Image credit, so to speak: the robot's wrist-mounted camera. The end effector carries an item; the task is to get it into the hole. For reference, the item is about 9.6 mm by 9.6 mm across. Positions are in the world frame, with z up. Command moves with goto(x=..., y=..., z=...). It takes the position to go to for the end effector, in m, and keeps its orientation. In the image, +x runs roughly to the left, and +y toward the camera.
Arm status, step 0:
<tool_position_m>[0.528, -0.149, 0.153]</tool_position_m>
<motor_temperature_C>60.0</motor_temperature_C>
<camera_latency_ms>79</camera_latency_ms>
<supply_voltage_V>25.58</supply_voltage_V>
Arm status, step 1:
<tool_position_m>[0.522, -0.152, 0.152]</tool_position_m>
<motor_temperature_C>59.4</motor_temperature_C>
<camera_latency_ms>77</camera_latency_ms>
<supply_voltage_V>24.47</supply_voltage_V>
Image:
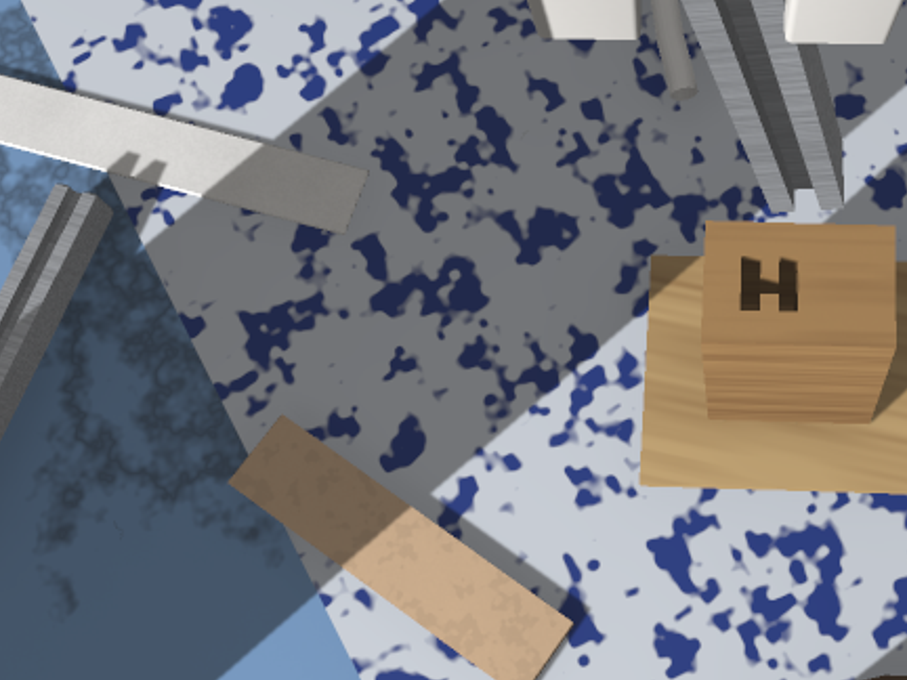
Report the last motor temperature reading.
59.4 C
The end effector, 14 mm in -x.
goto(x=0.508, y=-0.152, z=0.152)
